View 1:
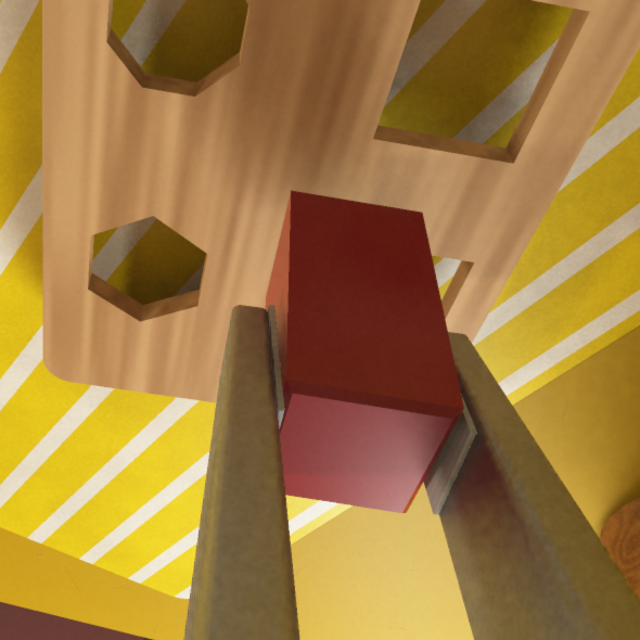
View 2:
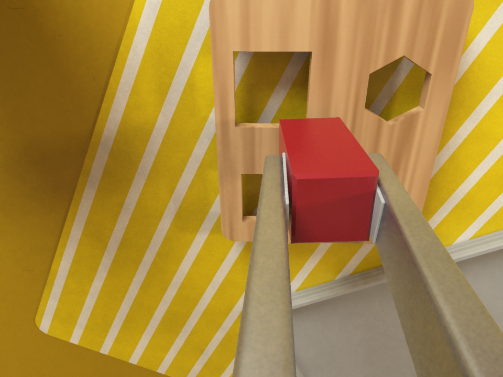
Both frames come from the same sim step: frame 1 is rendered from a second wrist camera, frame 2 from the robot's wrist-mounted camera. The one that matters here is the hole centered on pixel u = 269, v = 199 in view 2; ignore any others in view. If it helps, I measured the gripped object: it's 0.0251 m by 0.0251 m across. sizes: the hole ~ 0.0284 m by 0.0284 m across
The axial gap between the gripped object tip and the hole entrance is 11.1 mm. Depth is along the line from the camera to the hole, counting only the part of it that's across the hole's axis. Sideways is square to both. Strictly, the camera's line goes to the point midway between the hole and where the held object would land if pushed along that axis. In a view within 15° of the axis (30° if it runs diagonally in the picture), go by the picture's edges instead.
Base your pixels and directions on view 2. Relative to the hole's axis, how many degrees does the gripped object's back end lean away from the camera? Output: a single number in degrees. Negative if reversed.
1
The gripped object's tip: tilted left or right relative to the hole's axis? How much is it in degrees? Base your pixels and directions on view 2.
3° left
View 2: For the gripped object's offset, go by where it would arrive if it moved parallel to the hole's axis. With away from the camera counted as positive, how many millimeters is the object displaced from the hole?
-31 mm
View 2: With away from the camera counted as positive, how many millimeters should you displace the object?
31 mm
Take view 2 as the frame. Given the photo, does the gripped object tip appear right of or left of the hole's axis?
right
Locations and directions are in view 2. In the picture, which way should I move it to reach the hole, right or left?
left
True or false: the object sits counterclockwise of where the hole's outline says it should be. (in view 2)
True.
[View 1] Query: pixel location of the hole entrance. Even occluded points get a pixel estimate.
[474, 79]
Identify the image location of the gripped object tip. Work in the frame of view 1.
[339, 252]
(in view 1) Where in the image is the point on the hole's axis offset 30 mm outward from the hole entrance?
[514, 163]
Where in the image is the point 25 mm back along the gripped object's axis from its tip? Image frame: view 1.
[344, 333]
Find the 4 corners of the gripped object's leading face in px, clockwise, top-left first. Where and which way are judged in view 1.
[295, 193], [413, 213], [378, 305], [272, 288]
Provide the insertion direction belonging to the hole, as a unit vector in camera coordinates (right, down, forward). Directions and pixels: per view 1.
[0.05, -0.71, 0.70]
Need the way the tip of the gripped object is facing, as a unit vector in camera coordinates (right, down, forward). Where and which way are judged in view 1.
[0.10, -0.70, 0.71]
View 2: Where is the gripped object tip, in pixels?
[307, 145]
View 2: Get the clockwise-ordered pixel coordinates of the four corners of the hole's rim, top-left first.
[241, 173], [299, 174], [296, 223], [242, 222]
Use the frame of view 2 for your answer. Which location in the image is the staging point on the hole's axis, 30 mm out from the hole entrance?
[269, 233]
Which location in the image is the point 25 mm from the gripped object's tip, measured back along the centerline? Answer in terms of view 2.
[317, 170]
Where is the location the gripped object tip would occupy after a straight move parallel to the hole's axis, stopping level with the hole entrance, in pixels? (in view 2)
[305, 136]
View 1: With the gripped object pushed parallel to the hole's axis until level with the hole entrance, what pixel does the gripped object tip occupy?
[335, 222]
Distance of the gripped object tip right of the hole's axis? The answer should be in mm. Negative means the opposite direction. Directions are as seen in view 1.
-32
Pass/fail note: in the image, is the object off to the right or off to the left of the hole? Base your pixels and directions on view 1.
Off to the left
